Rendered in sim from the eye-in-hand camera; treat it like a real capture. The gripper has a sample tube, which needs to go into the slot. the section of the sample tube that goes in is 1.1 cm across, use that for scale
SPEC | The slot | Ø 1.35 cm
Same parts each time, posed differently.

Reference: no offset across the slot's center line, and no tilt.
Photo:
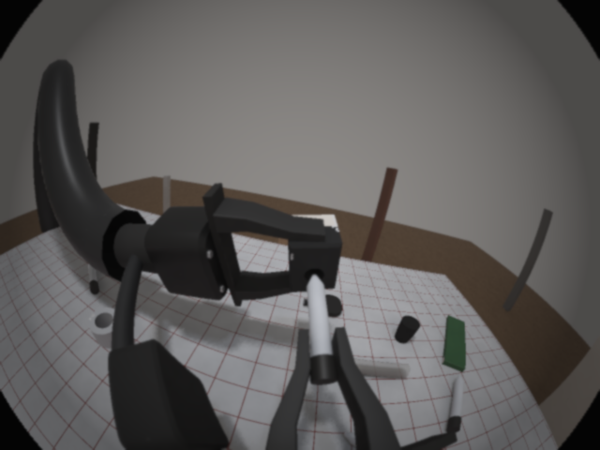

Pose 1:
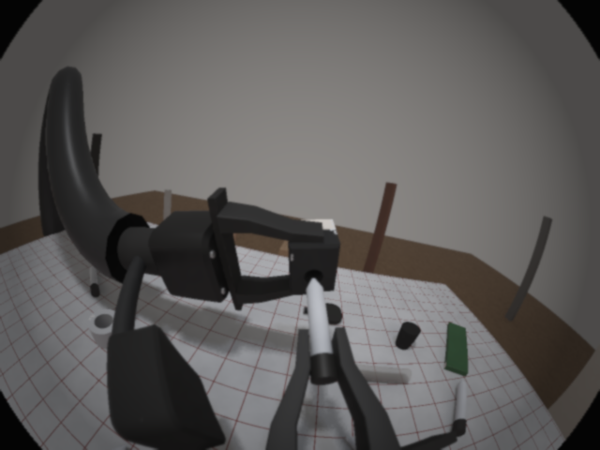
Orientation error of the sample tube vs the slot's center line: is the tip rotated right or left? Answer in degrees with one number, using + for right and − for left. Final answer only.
0
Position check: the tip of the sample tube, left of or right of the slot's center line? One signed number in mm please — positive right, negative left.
0
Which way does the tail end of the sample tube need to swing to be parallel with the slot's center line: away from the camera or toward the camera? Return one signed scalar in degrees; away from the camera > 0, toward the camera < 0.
0
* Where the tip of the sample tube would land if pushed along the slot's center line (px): (313, 277)

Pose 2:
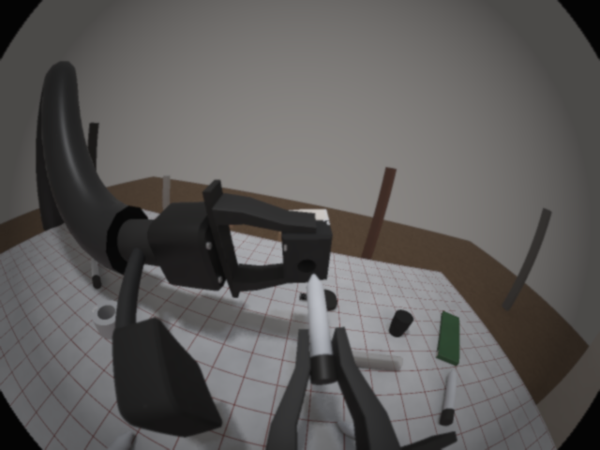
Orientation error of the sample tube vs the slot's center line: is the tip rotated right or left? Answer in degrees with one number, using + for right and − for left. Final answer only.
0
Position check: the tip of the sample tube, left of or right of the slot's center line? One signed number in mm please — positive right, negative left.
4
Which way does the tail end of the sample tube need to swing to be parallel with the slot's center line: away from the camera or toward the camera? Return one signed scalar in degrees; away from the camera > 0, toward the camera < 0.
0
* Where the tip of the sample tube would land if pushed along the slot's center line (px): (312, 264)

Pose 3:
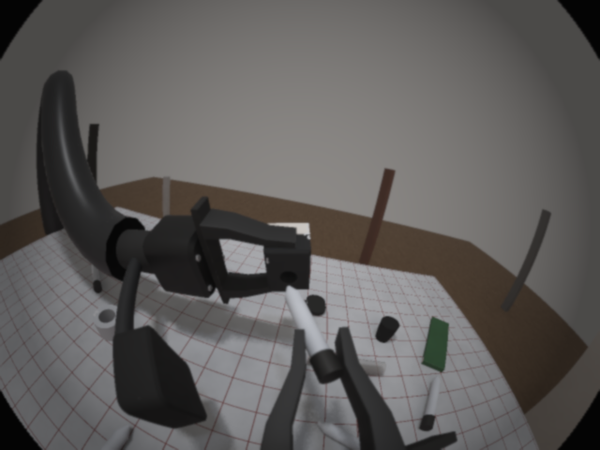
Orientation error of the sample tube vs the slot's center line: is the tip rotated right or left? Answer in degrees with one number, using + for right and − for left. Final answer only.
-16
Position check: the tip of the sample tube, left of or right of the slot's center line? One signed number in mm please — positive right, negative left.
0
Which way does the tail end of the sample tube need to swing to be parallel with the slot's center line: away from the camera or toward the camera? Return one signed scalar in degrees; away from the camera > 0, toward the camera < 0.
11
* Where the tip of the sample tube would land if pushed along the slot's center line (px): (289, 271)

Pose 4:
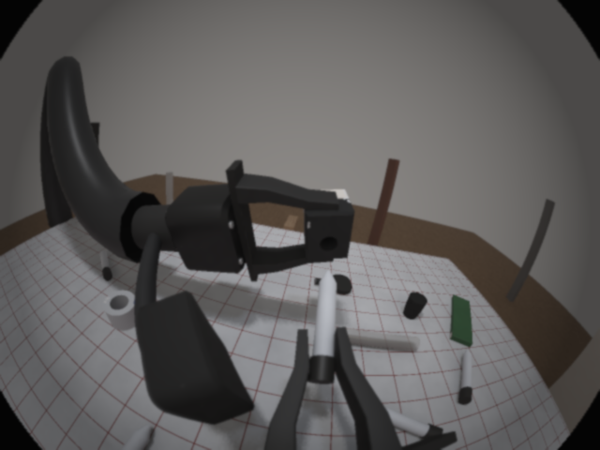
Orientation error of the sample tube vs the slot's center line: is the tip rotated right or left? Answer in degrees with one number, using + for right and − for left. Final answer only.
9
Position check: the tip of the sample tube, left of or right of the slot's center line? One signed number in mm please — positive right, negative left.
-4
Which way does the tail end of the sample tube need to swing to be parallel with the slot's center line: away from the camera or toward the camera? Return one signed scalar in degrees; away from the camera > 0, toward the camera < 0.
-1
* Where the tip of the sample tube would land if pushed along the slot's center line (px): (324, 249)

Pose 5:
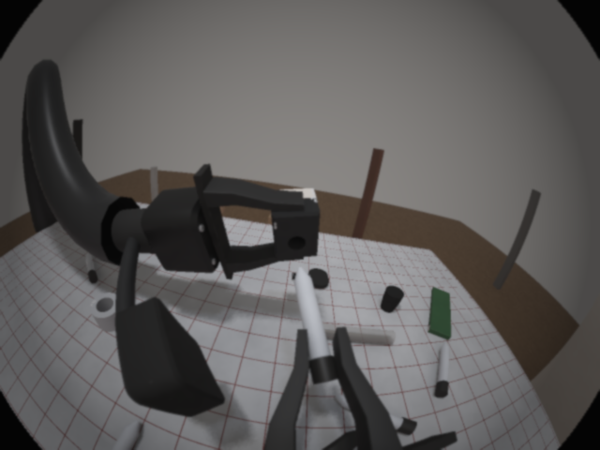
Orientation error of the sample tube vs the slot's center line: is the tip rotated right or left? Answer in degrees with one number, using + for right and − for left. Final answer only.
-5
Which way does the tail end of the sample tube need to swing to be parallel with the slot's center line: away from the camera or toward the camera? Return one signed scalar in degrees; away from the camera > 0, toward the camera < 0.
-7
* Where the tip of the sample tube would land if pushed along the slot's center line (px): (296, 240)

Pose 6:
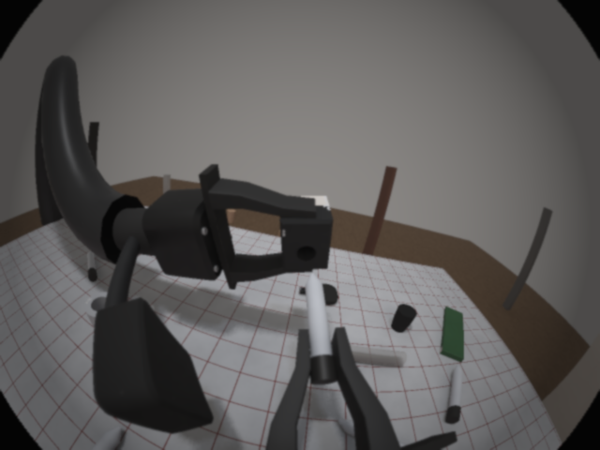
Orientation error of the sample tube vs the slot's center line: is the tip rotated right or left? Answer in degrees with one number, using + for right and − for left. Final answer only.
-1
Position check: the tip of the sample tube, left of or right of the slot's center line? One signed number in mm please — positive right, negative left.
3
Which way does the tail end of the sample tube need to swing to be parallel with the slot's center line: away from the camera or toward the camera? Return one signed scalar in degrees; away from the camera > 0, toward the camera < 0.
-2
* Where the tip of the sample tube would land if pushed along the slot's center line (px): (311, 262)

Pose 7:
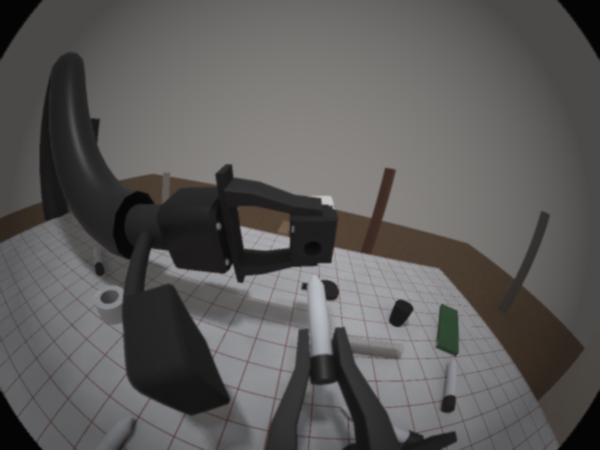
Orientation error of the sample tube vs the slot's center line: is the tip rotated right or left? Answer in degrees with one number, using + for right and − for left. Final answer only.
0
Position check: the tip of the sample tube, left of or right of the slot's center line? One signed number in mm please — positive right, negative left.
-1
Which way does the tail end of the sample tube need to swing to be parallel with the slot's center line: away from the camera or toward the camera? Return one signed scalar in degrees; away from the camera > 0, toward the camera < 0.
0
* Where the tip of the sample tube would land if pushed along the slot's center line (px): (312, 253)
